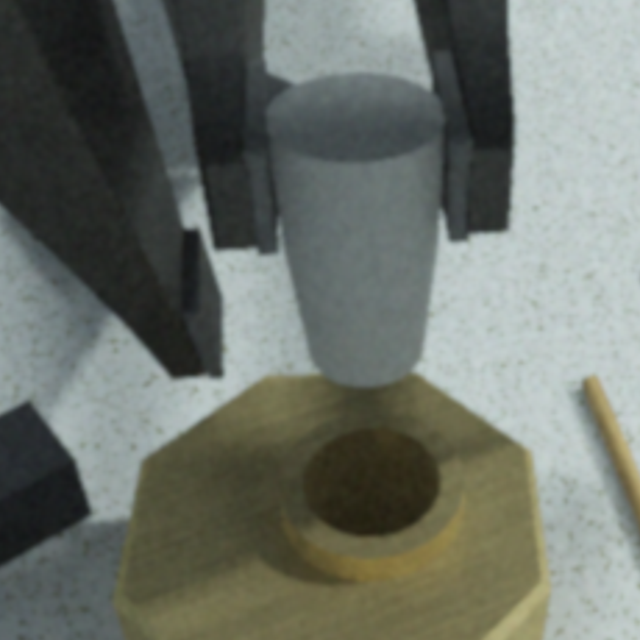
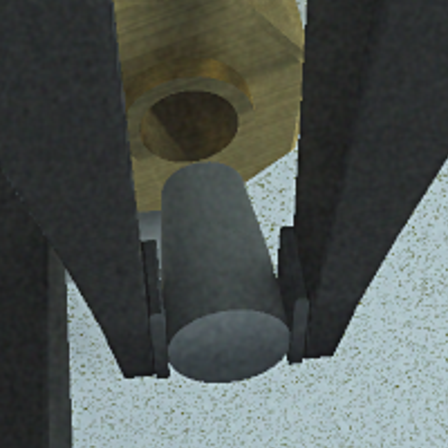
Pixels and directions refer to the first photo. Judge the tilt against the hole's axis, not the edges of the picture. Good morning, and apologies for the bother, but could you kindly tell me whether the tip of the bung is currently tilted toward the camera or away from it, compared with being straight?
Toward

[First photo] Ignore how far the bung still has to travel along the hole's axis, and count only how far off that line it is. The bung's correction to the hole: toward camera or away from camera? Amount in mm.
Toward camera, 5 mm.

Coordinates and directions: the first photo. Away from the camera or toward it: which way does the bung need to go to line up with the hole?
toward

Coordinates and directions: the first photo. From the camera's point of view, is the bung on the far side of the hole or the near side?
The far side
